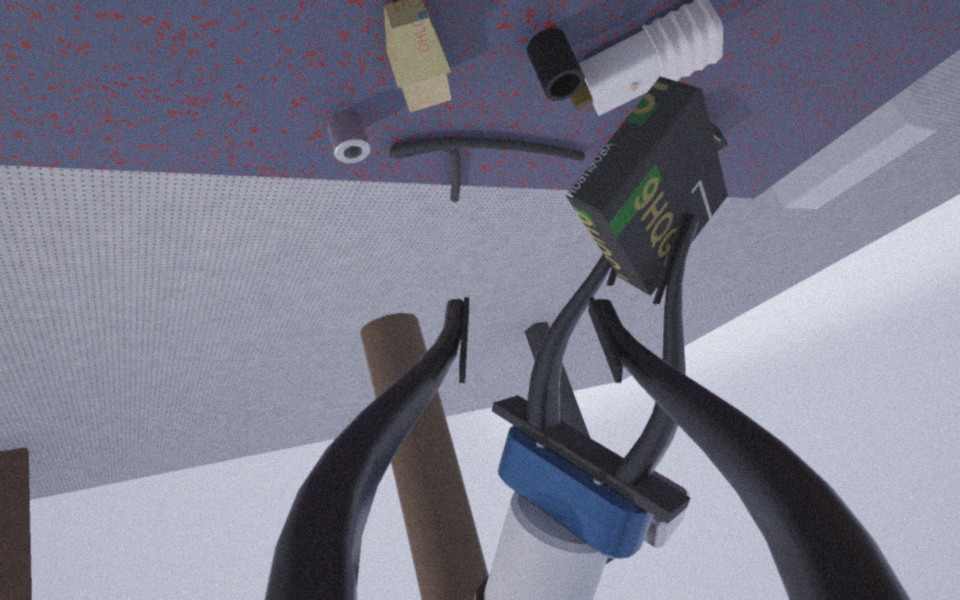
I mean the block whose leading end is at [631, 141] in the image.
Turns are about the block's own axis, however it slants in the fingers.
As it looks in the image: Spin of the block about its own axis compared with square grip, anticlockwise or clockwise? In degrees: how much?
clockwise, 9°
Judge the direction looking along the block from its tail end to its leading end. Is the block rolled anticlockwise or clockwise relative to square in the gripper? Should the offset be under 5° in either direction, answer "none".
anticlockwise
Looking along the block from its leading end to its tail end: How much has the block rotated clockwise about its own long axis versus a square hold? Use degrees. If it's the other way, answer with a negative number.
+9
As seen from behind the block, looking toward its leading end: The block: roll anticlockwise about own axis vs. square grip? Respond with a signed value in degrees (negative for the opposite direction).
+9
